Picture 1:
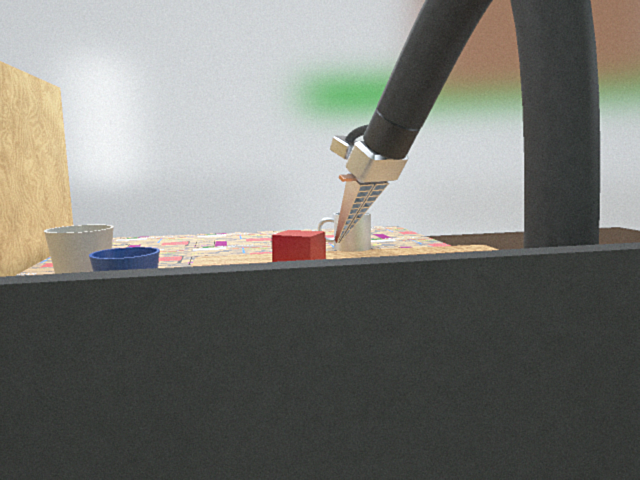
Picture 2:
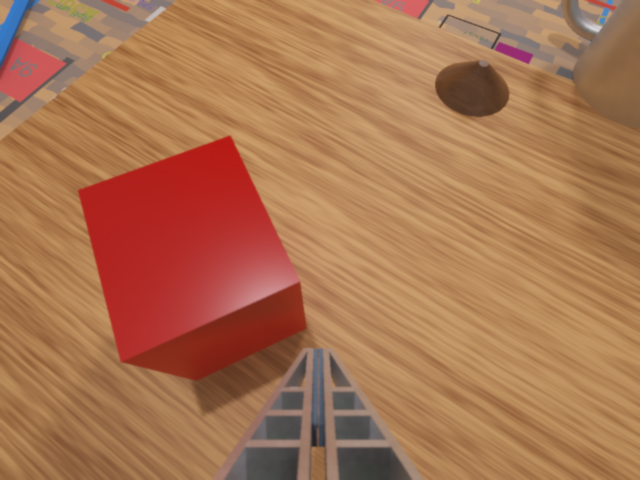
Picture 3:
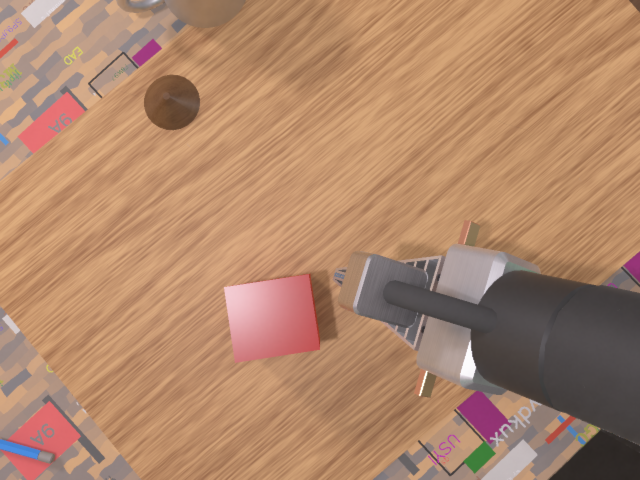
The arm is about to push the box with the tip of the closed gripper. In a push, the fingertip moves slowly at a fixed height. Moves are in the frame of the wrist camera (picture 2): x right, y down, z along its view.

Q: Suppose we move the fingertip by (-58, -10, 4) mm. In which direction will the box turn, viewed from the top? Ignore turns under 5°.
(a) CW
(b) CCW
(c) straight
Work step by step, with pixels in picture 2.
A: The push goes from (318, 356) to (155, 325).
In picture 2, it goes mostly left.
The center of mass is at (211, 271). Projected to the push's height, it's at (195, 250).
The push's line passes below the center of mass.
Pushing left, below the center of mass, turns it clockwise.
Answer: a

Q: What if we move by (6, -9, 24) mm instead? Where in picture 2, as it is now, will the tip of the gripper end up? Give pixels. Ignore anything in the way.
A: (332, 316)

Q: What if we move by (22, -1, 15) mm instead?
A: (375, 342)

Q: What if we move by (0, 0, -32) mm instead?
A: (317, 394)

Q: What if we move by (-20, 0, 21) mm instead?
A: (269, 340)
